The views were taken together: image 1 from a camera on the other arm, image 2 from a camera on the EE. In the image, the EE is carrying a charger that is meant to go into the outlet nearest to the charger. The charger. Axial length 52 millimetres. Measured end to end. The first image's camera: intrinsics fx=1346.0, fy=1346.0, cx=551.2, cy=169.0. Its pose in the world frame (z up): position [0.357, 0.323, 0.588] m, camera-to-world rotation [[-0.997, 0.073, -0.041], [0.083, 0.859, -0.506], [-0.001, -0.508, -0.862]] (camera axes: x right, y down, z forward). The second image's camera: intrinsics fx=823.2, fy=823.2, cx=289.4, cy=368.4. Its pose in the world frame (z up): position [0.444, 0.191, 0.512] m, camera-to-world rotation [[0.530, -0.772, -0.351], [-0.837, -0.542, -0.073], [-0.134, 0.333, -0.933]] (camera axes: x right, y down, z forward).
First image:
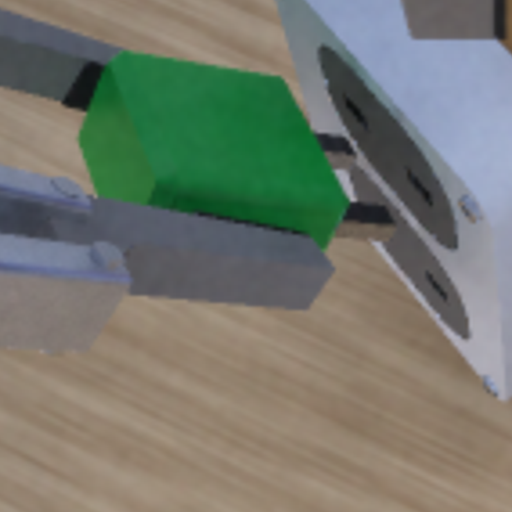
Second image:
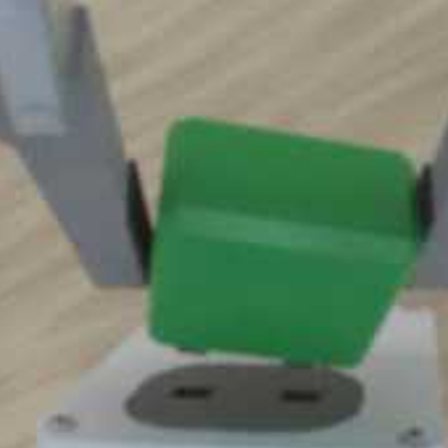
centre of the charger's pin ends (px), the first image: [368, 187]
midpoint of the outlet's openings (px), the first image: [387, 149]
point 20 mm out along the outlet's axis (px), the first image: [301, 204]
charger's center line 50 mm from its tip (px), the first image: [125, 159]
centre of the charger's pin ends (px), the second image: [244, 353]
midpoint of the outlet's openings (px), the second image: [246, 394]
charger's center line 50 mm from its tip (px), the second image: [295, 186]
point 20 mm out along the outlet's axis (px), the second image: [242, 296]
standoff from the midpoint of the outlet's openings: 6.2 mm
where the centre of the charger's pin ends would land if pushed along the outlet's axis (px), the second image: [246, 381]
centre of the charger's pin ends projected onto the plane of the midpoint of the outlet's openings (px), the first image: [394, 171]

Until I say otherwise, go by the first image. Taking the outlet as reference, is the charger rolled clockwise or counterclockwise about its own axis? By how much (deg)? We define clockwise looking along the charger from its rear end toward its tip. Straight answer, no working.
counterclockwise, 10 degrees

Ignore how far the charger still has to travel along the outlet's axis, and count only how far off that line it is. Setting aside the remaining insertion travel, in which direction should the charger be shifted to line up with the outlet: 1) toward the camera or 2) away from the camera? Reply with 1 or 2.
1

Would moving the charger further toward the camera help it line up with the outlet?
Yes

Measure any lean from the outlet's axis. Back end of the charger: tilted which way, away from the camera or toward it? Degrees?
Toward the camera, 27°

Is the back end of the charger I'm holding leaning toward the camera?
Yes.

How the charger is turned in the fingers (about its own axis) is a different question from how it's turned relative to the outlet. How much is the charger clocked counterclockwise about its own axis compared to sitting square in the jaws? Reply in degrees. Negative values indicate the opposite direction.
-3

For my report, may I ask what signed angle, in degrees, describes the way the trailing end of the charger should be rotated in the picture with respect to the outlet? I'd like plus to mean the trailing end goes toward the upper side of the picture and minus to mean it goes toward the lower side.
-33°

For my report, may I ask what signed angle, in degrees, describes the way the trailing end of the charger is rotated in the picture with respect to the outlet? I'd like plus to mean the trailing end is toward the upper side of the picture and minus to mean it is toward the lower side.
+33°

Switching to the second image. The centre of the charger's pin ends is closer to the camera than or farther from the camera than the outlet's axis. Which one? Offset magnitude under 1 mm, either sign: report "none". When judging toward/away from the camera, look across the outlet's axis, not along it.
farther

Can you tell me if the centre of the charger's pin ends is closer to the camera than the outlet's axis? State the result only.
no

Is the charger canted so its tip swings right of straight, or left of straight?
Left

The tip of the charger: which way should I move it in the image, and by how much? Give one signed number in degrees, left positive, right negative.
-10°
